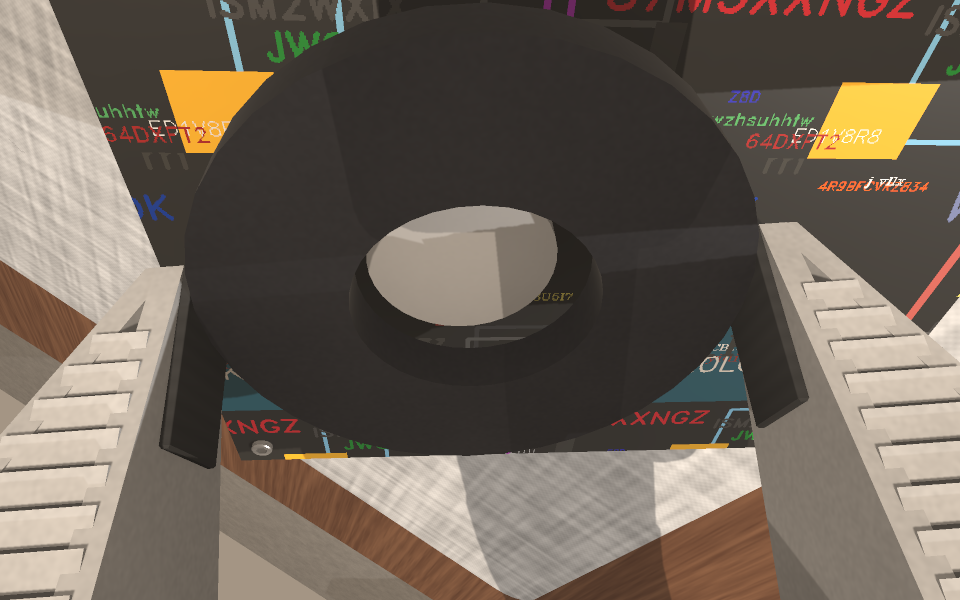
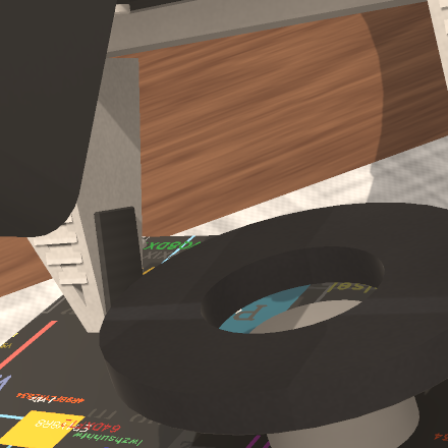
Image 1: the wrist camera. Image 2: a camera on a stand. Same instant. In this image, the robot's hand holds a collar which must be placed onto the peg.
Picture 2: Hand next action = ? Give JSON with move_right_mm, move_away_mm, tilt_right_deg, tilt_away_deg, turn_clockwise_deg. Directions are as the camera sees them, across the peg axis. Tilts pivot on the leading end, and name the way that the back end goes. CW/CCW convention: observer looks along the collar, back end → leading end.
{"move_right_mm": 1.3, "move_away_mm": -0.4, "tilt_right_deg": 0, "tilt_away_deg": 0, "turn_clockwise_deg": 0}
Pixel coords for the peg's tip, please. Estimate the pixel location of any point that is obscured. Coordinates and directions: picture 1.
(462,261)
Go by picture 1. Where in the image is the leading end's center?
(474,270)
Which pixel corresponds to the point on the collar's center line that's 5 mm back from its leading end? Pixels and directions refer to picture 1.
(476,299)
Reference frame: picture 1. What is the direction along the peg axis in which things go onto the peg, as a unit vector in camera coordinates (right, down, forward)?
[-0.06, -0.71, 0.70]
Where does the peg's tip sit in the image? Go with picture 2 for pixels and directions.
(314,335)
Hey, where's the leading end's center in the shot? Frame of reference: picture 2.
(302,325)
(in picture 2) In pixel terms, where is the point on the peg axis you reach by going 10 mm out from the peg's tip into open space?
(295,277)
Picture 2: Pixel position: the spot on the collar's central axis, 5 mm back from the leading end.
(292,295)
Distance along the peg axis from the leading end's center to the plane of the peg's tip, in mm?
2.0 mm
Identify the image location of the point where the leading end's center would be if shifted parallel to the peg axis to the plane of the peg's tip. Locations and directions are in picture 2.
(305,336)
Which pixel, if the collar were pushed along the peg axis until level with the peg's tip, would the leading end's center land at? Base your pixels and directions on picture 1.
(473,258)
